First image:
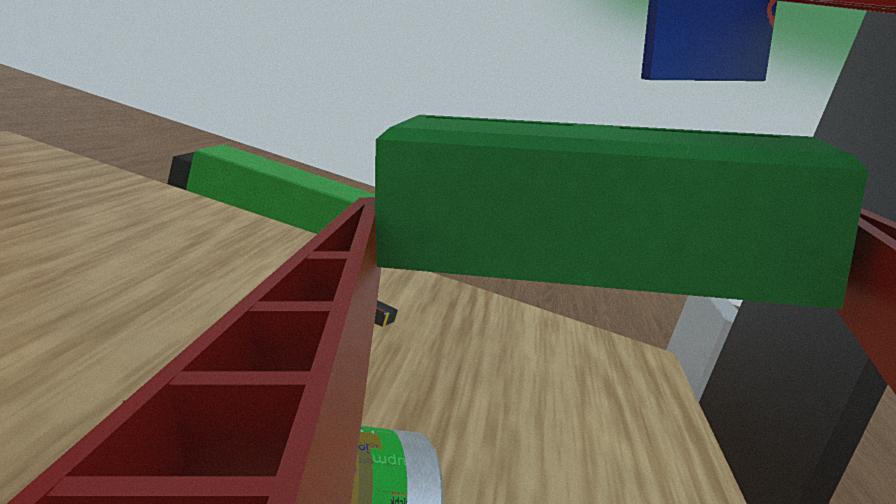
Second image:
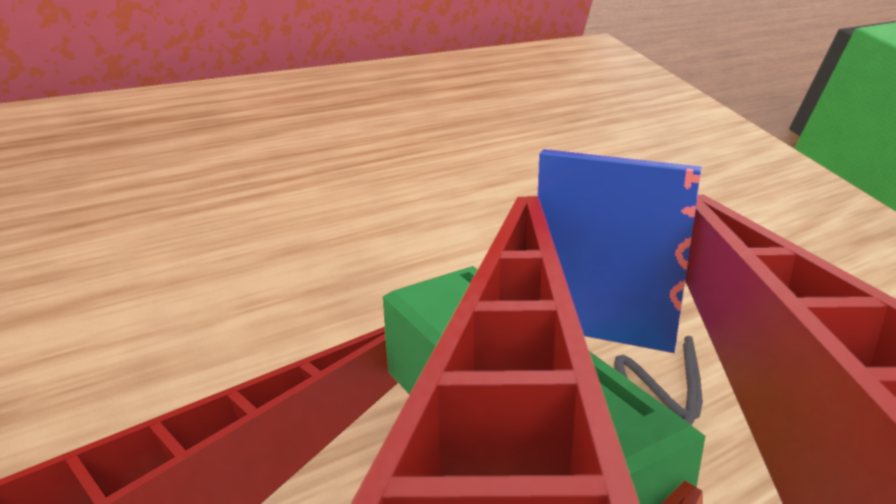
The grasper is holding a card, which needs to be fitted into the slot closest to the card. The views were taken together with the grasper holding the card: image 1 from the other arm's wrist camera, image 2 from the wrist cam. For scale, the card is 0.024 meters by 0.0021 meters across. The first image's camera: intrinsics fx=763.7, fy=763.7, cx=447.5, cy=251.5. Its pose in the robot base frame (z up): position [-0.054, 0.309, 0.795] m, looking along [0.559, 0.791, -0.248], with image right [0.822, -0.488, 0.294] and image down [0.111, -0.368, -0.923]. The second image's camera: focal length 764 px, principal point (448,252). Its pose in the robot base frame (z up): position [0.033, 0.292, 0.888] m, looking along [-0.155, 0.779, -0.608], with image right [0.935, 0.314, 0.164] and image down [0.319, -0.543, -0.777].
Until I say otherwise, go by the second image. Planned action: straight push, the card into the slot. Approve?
No. Roll the card 37° clockwise, as seen from its rear end. Then push it straight in.
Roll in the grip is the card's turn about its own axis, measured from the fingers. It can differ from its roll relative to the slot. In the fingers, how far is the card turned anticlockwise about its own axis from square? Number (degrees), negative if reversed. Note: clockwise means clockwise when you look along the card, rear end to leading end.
-21
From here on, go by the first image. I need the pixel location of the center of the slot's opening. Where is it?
(698,132)
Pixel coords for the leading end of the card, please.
(705,80)
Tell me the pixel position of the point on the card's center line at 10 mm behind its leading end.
(713,12)
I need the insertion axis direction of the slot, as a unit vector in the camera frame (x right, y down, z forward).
[-0.04, 0.96, 0.27]
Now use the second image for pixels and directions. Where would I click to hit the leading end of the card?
(602,337)
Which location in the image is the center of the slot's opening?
(599,375)
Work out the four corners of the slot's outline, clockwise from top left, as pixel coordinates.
(549,344), (560,340), (655,411), (643,416)
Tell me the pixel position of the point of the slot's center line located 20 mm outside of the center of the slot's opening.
(608,275)
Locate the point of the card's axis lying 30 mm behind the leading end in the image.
(617,171)
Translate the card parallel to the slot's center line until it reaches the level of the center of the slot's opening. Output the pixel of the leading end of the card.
(599,375)
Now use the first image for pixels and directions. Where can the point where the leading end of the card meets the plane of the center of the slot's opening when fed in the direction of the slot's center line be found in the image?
(698,132)
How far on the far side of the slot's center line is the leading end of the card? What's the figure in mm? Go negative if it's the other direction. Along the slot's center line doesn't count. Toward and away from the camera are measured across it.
-0.1
